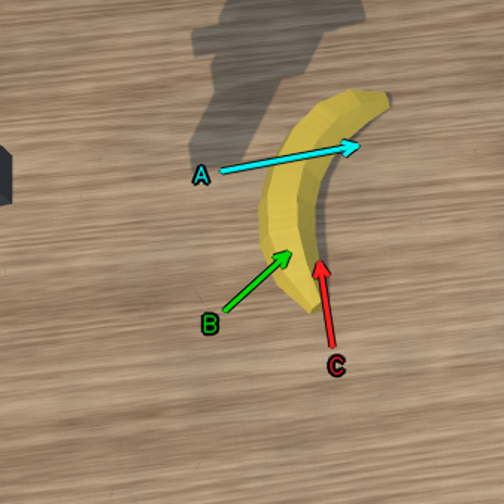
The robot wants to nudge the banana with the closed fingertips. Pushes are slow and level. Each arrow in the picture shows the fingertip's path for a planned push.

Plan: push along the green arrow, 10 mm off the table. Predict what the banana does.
It slides, and turns counterclockwise by about 15° (seen from above).
